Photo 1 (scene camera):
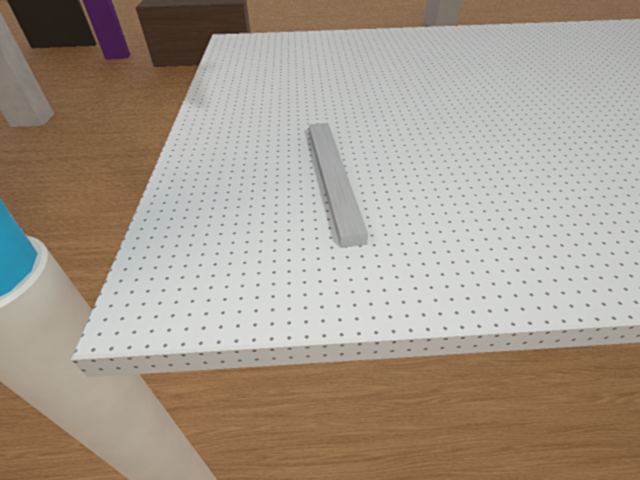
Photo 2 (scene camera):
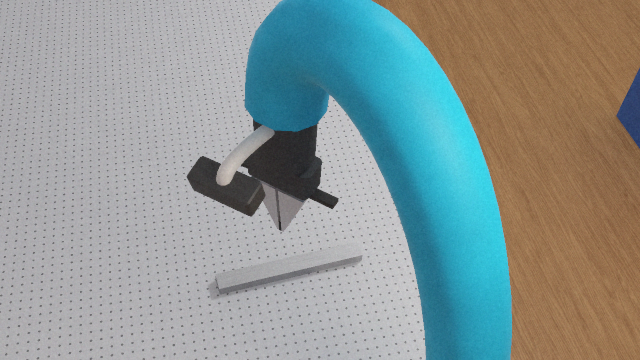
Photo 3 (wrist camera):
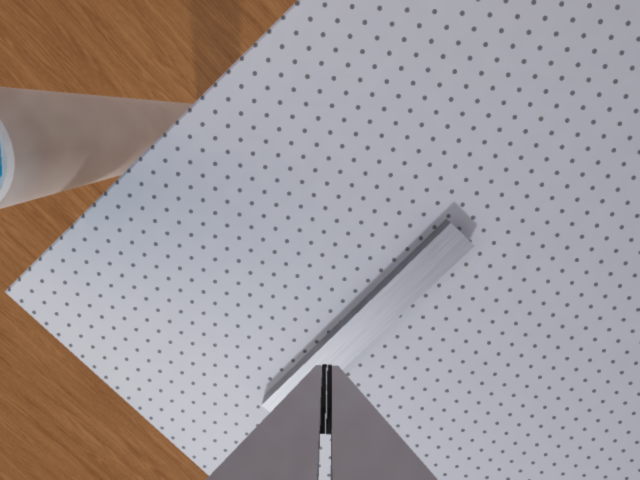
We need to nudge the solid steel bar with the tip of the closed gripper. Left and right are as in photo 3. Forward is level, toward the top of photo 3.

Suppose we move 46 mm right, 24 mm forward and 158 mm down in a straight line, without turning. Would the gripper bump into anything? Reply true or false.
false
